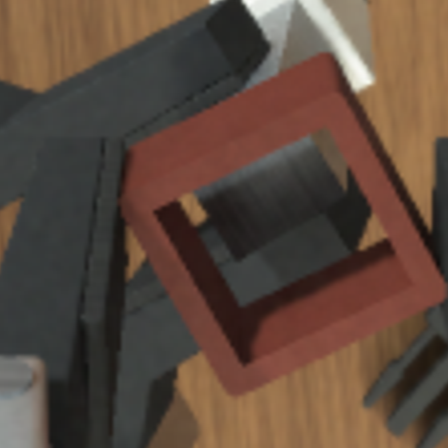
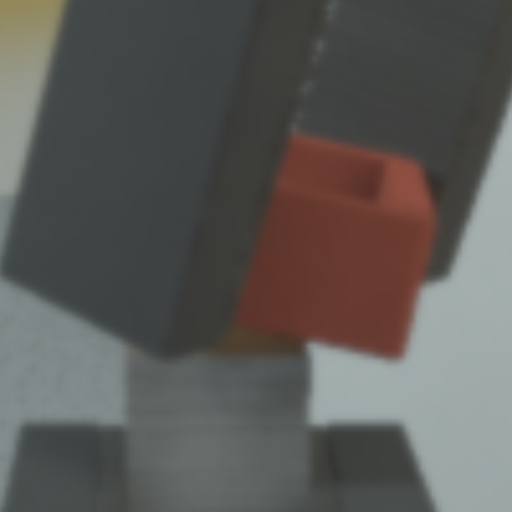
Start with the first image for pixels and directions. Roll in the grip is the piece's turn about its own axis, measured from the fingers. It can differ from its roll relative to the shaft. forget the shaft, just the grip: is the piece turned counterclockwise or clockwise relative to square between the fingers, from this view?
counterclockwise
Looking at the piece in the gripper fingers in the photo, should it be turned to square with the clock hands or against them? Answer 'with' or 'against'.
with
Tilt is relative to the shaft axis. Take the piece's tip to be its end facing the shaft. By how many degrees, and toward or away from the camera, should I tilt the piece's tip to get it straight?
10 degrees, away from the camera.
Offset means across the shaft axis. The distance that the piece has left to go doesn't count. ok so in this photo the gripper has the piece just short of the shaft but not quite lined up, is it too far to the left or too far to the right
too far to the right
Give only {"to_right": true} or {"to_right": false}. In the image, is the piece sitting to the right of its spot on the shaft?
{"to_right": true}
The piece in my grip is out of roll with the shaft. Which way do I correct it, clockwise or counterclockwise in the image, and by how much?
Counterclockwise, by 6°.
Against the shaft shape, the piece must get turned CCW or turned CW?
CCW
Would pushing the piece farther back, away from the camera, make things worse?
Yes
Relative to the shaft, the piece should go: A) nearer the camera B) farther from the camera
A
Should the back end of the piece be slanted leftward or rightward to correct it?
It should be slanted leftward.
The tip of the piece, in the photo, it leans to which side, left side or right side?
left
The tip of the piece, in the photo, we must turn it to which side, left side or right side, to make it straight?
right
